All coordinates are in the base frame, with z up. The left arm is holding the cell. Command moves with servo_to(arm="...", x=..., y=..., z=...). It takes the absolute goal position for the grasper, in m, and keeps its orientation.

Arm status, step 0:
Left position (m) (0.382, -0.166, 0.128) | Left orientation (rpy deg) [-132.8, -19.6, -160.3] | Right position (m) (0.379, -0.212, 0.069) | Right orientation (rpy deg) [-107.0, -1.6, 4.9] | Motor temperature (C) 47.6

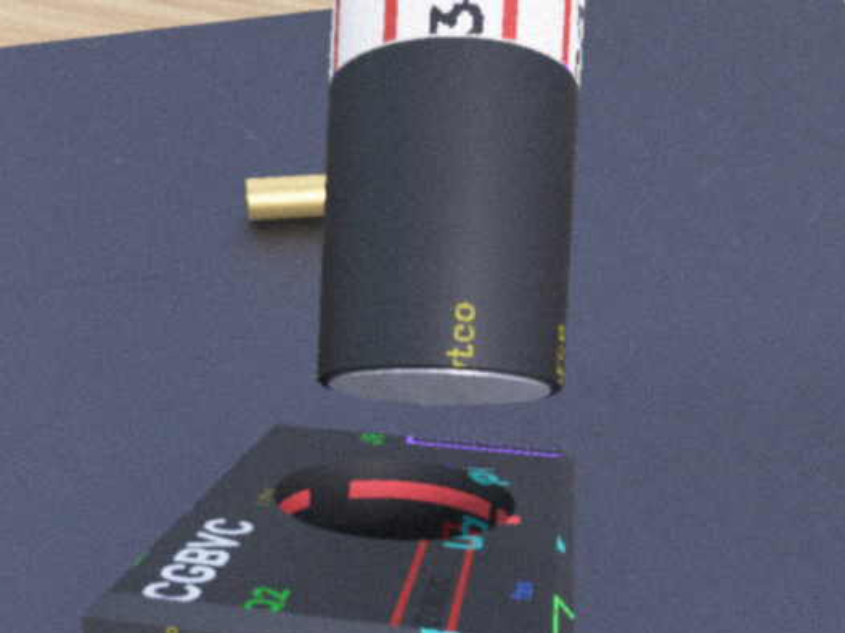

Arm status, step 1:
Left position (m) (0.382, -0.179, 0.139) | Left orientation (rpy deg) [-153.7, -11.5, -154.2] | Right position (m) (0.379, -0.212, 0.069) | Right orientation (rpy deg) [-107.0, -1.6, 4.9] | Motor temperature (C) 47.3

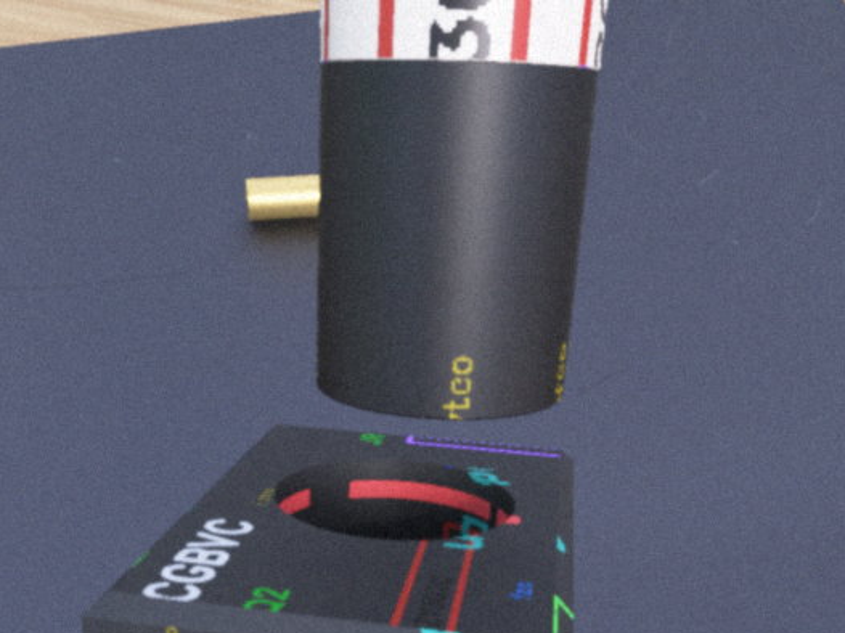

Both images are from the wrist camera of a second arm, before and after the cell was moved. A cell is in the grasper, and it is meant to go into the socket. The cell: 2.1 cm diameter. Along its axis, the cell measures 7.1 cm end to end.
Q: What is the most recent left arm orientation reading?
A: [-153.7, -11.5, -154.2]
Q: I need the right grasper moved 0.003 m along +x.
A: servo_to(arm="right", x=0.382, y=-0.212, z=0.069)
